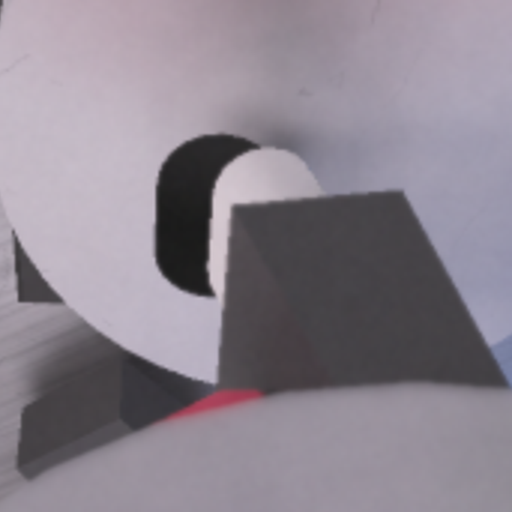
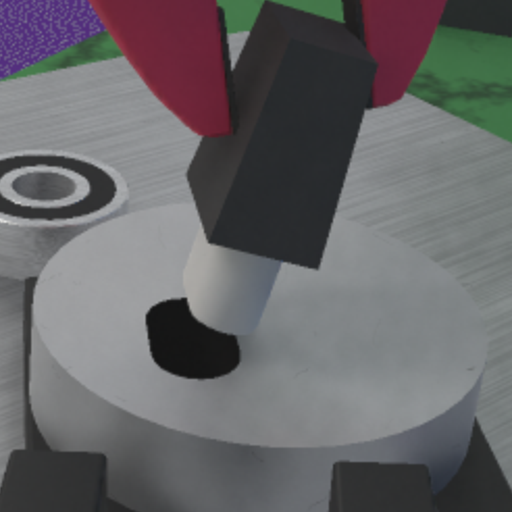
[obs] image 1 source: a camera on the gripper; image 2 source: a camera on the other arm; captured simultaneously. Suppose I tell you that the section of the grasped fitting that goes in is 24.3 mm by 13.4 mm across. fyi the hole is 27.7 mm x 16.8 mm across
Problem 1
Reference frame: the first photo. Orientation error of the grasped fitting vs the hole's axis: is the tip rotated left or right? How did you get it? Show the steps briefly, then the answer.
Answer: Tip at [256, 225]
30 mm back along its center line: [339, 367]
If it were straight, that would be at [274, 384]
The difference has a component of 65.8 px right
At about 8.64 px/mm, that's 65.8 / 8.64 = 7.6 mm
Its rear end leans asin(7.6 / 30) = 15° that way, so its tip points left
=> left
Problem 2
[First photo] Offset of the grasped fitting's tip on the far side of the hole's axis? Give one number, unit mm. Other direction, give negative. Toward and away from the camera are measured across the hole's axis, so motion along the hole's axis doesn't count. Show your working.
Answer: The first photo: tip at [256, 225], hole at [216, 221]
The second photo: tip at [218, 303], hole at [192, 336]
Let g be the gap along the axis, d the offset away from the first photo's camera, and s the offset to the right in the first photo
s ≈ 5.4 mm
In the first photo it looks 0.9 mm out along the axis: 0.6 g + 0.8 d - 0.02 s = 0.9
In the second photo it looks 6.6 mm out along the axis: 0.84 g - 0.51 d + 0.17 s = 6.6
Solving: g = 5.2 mm, d = -2.6 mm
=> -2.6
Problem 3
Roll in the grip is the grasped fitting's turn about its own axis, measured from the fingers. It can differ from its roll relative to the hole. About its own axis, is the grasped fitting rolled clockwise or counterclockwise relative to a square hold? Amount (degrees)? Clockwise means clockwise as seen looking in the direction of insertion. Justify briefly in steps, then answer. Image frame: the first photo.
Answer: Across its tip, its midline runs from [211, 230] to [301, 221]
Square in the fingers, that would run from [211, 237] to [301, 214]
So it's rolled about 10° clockwise
=> 10° clockwise
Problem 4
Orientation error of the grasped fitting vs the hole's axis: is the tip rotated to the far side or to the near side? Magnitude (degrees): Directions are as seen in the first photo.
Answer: 1° to the far side
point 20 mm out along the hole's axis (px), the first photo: [223, 317]
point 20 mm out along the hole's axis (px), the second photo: [201, 244]
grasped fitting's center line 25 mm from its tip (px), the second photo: [261, 186]
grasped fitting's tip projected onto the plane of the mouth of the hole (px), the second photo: [215, 326]
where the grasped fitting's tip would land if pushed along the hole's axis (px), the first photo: [254, 202]
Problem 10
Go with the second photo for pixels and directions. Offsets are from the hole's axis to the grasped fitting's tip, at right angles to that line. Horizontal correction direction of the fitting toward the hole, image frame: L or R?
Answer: L
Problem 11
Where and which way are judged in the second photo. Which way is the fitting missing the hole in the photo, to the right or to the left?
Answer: It's missing it to the right.
